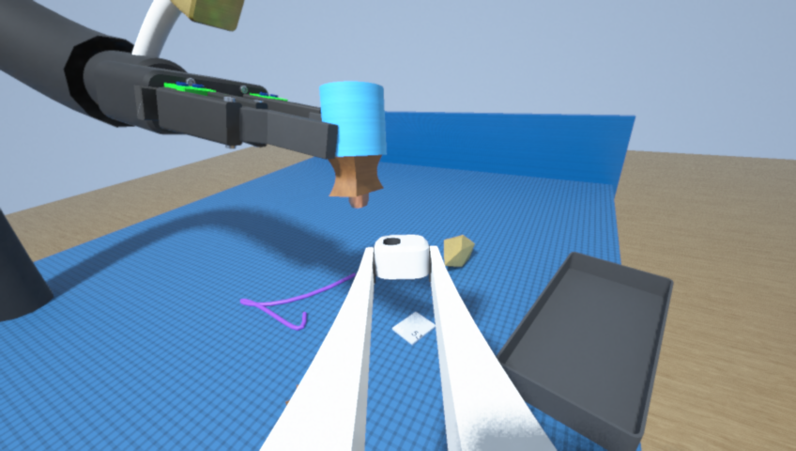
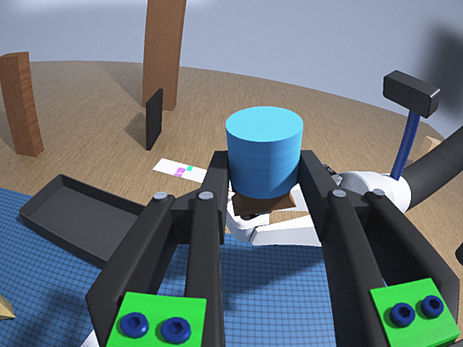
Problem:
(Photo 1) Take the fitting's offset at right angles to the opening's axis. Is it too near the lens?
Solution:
No
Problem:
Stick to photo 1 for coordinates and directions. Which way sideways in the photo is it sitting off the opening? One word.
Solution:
left
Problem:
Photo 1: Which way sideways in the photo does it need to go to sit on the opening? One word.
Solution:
right
